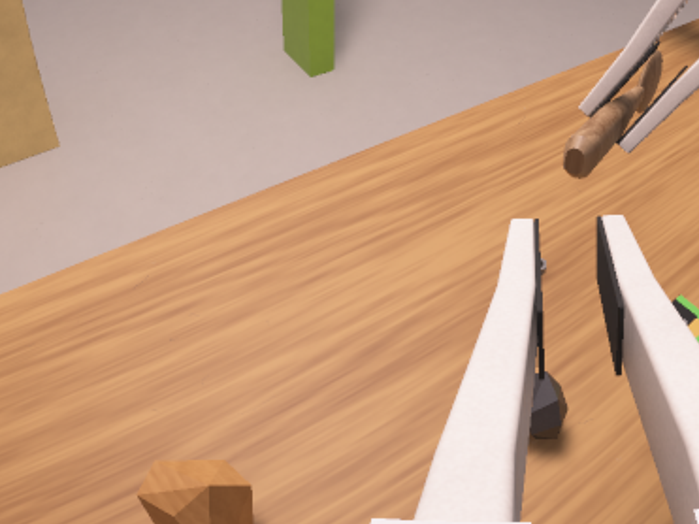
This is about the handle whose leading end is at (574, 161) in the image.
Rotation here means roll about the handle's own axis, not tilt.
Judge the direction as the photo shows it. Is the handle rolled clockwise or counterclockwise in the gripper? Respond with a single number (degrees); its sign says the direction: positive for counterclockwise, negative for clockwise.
29
